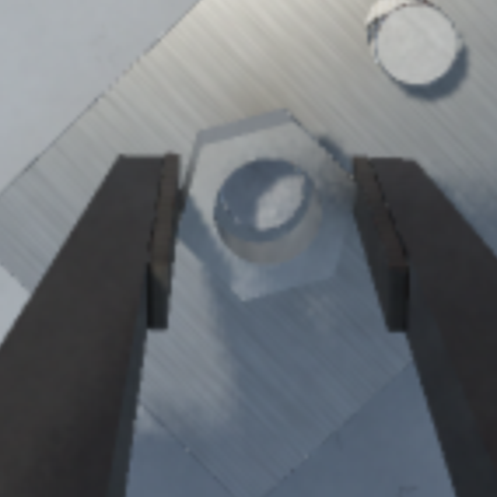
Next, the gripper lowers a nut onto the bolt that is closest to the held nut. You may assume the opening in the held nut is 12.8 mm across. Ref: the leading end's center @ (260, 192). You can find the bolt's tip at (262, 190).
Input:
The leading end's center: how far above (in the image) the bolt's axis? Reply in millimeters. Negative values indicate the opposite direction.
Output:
4.0
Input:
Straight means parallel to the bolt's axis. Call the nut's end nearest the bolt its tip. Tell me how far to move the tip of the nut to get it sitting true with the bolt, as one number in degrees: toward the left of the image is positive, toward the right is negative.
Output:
-7°
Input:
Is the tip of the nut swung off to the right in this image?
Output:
No.
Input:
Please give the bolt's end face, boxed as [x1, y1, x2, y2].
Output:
[221, 149, 303, 230]
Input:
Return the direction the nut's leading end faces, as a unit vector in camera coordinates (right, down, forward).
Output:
[-0.09, -0.12, 0.99]
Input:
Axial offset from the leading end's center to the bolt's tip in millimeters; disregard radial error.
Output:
Hard to tell from nearly end-on: about 9 to 30 mm. A side view would settle it.
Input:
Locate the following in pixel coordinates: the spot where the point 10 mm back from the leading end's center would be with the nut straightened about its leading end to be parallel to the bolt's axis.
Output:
(257, 211)
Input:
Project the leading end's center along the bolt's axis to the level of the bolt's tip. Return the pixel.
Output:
(263, 161)
